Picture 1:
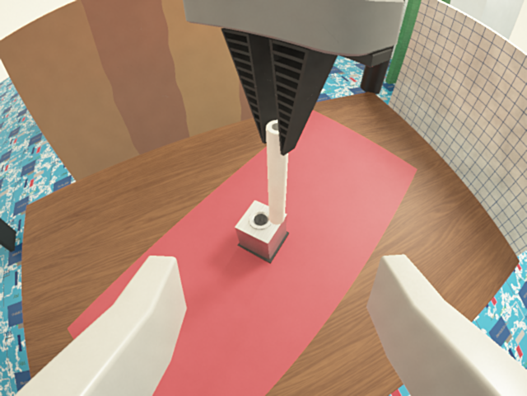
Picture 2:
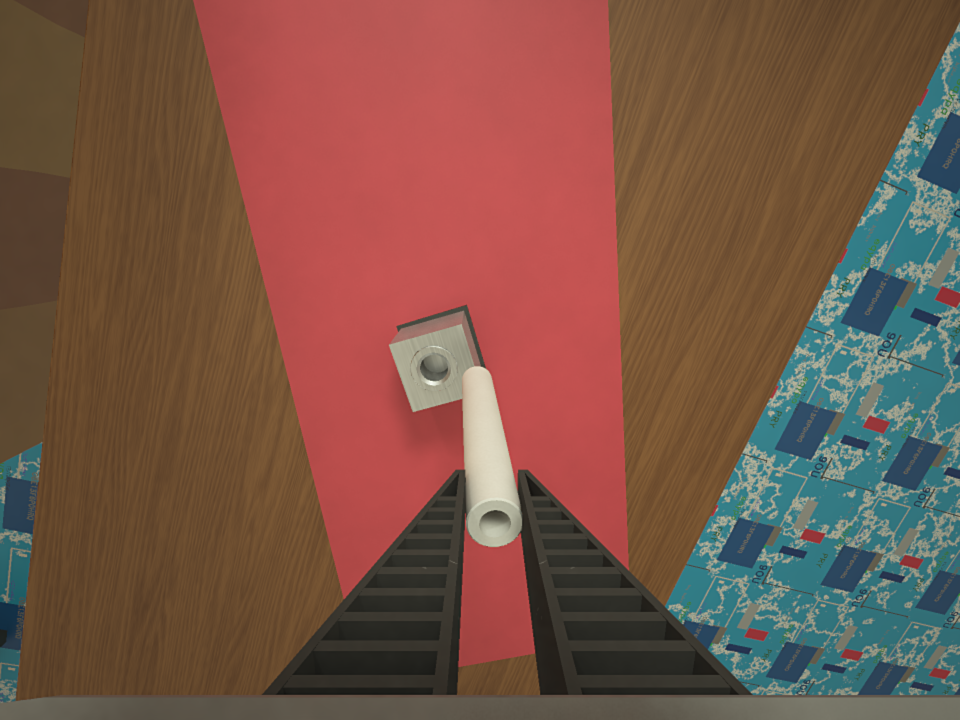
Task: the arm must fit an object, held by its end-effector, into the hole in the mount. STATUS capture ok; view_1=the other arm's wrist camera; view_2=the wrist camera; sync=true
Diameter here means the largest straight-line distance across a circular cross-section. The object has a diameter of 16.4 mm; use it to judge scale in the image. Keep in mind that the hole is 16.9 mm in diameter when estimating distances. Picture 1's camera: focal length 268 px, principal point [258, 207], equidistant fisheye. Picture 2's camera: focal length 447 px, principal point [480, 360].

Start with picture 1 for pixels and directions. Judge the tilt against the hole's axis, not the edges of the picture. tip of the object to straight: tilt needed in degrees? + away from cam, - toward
-2°

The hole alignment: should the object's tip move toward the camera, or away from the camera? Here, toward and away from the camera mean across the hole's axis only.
away

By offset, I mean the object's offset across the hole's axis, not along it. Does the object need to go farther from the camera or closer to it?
Farther from the camera, by 18.9 mm.

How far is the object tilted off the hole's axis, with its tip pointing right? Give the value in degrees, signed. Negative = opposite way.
-2

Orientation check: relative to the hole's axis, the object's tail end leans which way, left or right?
right

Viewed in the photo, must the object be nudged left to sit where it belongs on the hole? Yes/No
Yes

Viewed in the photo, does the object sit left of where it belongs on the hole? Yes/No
No
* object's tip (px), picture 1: [276, 218]
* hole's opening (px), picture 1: [260, 218]
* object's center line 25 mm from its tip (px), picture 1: [276, 204]
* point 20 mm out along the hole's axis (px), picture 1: [259, 208]
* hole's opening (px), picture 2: [433, 369]
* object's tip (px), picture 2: [476, 380]
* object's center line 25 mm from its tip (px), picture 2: [479, 397]
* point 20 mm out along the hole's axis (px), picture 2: [430, 380]
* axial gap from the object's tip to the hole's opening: 26.4 mm
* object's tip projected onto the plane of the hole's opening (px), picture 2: [477, 366]
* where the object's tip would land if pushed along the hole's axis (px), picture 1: [277, 230]
